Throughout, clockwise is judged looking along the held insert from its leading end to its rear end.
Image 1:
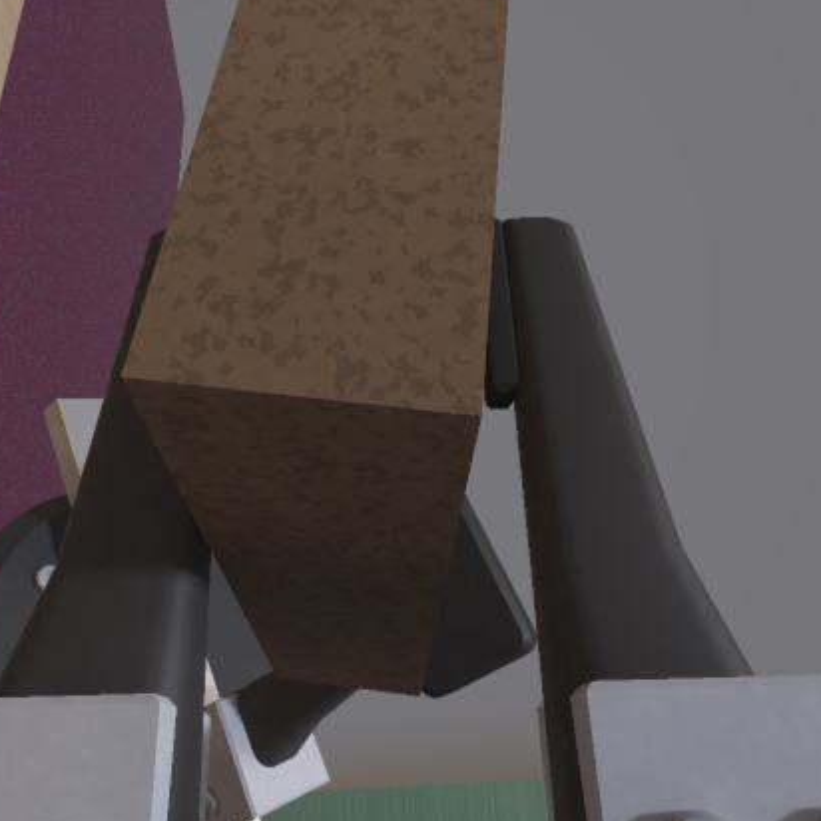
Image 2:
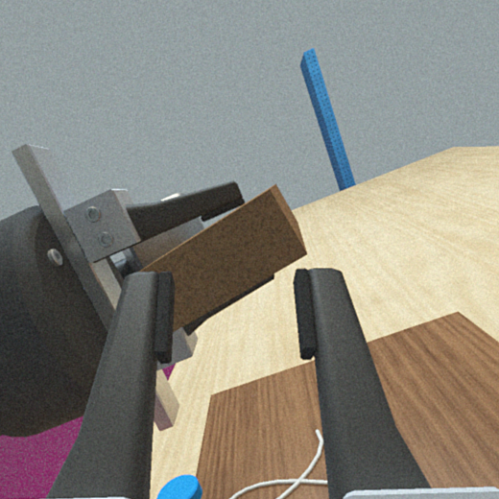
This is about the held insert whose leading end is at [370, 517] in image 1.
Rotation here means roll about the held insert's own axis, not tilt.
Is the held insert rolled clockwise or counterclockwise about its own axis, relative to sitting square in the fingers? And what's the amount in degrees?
counterclockwise, 9°
